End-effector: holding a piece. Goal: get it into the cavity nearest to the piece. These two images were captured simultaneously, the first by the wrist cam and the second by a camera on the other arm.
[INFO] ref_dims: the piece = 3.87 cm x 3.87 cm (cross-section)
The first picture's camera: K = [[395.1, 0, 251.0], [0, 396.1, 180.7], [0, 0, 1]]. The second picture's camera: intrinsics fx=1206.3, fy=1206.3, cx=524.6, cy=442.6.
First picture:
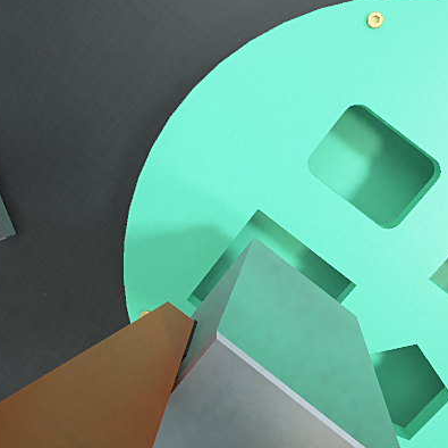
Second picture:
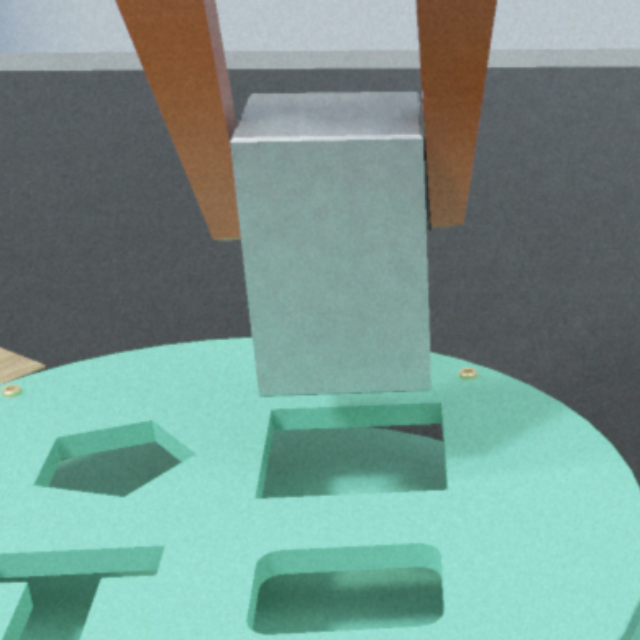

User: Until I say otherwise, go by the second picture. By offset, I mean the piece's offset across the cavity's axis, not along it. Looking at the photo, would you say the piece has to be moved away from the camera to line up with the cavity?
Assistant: Yes
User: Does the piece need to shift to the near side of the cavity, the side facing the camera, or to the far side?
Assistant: far
